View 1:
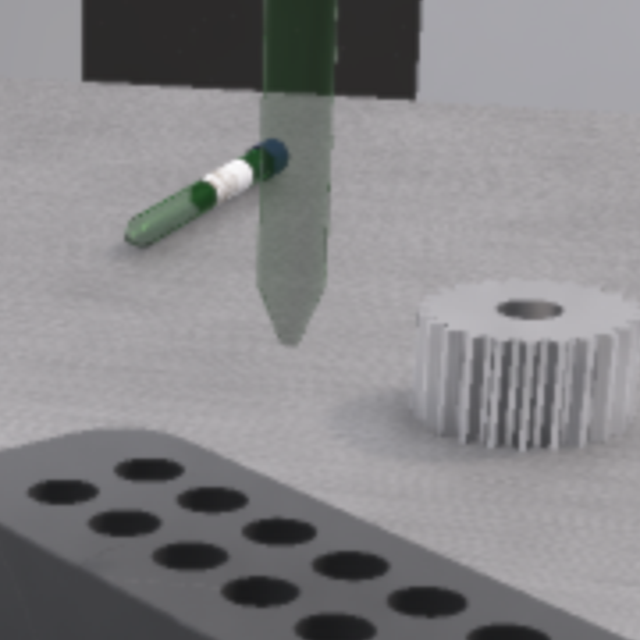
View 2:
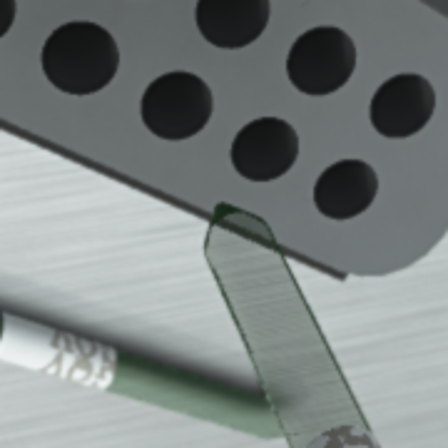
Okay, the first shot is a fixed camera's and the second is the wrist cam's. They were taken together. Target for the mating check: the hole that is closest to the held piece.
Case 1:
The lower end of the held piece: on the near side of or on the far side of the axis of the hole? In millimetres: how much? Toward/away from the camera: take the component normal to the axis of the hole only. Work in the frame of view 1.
Far side, 0.3 mm
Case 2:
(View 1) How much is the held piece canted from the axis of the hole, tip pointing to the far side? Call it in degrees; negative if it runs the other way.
0
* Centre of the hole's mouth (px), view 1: (279, 531)
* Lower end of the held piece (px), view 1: (289, 344)
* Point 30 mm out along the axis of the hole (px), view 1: (287, 308)
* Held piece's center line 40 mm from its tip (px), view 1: (300, 18)
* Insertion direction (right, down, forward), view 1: [0.03, 0.87, 0.48]
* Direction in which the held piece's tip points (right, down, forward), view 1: [0.03, 0.87, 0.48]
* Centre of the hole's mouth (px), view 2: (176, 106)
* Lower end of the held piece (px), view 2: (222, 209)
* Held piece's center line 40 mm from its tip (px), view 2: (317, 410)
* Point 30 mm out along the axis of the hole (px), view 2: (234, 228)
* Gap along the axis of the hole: 25.2 mm
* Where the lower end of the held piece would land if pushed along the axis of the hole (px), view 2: (174, 109)
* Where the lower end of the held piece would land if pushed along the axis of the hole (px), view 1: (282, 531)
